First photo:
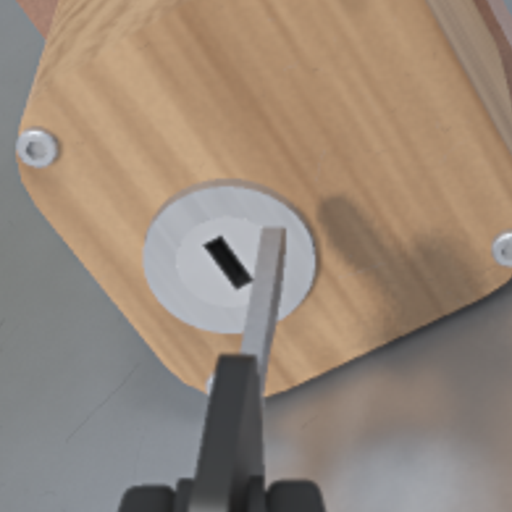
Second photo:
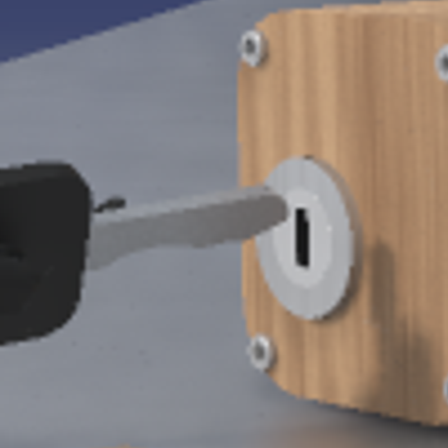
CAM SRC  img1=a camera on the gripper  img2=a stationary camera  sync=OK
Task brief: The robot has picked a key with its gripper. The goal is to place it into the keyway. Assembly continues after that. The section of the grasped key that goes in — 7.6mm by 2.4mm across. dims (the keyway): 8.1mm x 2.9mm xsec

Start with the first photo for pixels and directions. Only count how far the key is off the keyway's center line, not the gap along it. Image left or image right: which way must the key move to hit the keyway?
Image left
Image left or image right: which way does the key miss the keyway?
Image right
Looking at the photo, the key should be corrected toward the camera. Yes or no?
No
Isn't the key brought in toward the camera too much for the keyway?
Yes
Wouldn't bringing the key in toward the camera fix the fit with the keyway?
No
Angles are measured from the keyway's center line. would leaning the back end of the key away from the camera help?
no
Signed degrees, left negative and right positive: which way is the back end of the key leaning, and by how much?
-4.8°
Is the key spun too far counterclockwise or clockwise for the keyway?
Clockwise
